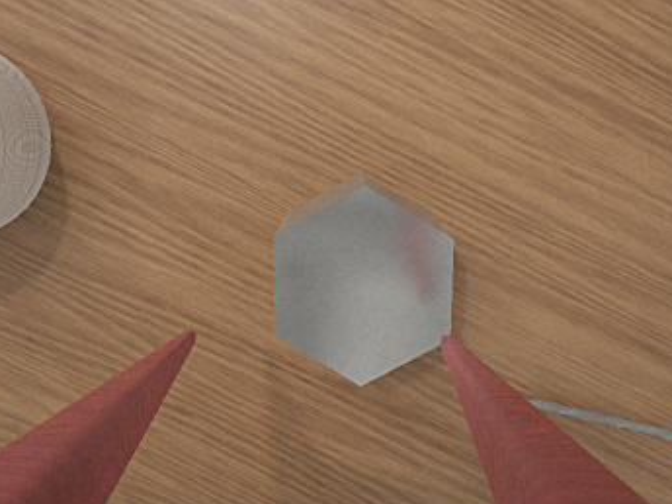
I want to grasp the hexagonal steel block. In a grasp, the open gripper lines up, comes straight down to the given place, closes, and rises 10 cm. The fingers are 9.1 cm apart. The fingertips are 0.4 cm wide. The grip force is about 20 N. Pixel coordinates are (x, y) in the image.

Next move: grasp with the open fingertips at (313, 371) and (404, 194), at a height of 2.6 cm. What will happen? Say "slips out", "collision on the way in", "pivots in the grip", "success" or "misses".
success
